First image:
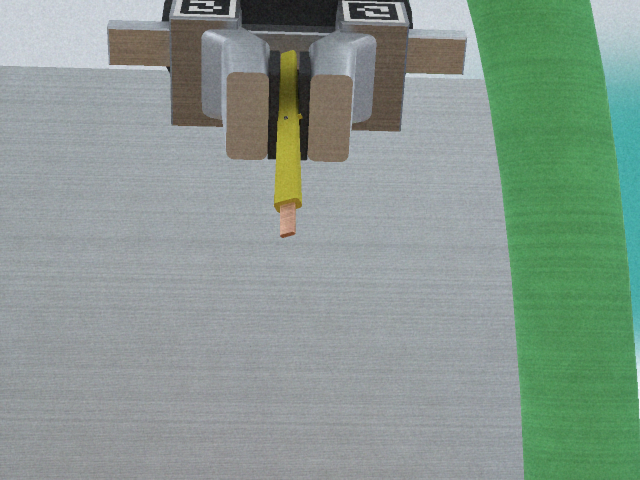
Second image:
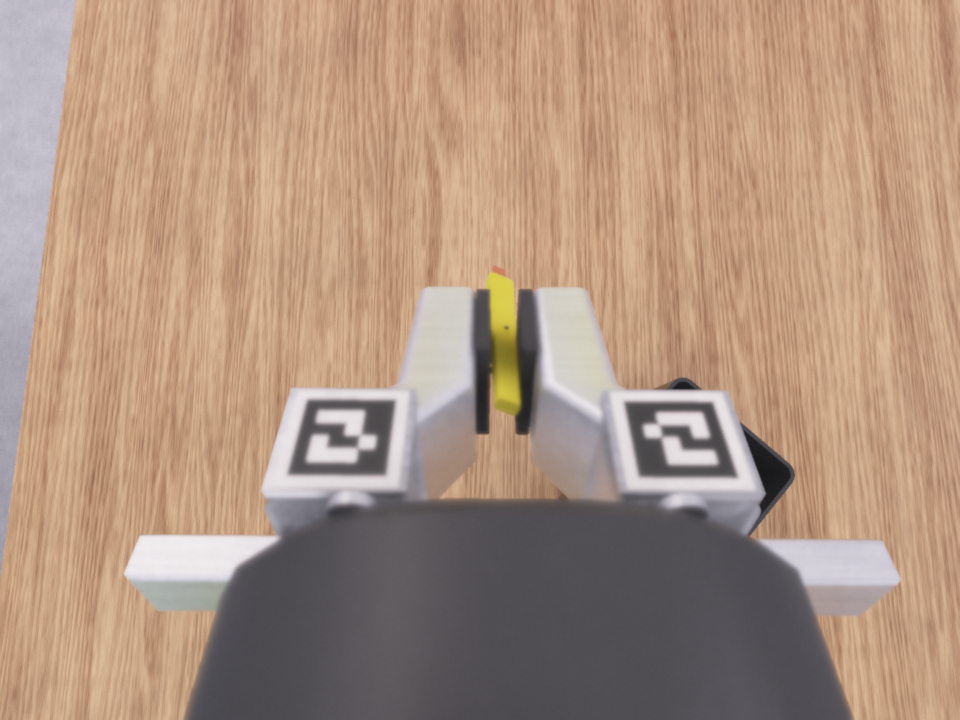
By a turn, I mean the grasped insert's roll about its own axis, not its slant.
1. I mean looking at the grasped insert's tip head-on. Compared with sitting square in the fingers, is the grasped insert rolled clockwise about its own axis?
no
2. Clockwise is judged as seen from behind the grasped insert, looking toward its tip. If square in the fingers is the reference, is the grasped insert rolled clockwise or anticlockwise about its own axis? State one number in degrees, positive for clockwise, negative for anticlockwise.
23.2
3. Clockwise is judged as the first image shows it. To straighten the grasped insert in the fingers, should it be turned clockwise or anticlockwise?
clockwise
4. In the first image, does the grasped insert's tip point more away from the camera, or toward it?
toward
